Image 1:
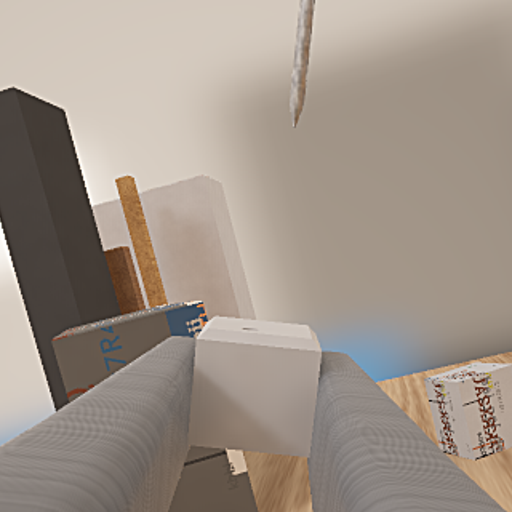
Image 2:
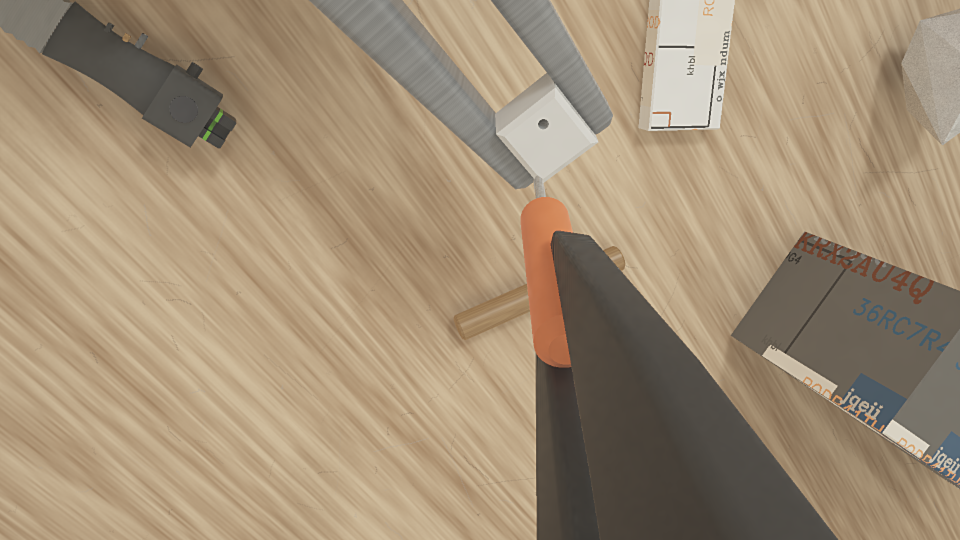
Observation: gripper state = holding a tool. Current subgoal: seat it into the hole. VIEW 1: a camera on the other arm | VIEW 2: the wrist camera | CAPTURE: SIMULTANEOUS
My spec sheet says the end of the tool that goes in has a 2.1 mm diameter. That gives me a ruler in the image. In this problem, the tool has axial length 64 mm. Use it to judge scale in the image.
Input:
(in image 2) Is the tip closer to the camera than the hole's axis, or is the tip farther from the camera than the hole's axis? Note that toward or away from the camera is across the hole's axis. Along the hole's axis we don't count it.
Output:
farther
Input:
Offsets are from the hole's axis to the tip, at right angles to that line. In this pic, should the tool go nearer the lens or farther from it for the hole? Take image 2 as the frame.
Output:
Nearer
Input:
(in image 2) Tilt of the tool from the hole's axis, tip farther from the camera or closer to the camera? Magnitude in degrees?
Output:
0 degrees
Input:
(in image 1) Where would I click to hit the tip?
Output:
[294, 127]
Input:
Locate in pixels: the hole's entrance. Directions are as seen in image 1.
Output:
[249, 329]
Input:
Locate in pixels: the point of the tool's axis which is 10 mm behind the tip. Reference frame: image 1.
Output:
[302, 53]
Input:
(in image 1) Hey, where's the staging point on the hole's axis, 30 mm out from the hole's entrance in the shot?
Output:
[270, 122]
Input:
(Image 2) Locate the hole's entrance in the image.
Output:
[543, 124]
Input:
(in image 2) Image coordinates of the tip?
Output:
[537, 175]
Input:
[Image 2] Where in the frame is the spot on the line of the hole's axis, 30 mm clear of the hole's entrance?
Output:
[553, 170]
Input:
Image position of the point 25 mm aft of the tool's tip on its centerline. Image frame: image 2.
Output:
[546, 227]
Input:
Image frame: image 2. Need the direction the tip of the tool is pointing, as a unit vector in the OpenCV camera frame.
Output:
[0.00, -0.49, 0.87]
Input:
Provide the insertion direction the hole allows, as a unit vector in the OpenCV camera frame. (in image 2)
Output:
[0.00, -0.49, 0.87]
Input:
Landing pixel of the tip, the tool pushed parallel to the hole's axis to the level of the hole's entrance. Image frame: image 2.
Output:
[529, 129]
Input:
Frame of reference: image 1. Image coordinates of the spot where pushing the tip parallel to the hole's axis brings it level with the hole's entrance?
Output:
[273, 332]
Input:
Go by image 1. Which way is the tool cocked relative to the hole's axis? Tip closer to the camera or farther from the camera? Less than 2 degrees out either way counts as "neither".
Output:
neither
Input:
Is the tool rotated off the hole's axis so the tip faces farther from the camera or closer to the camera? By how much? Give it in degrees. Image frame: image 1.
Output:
0 degrees
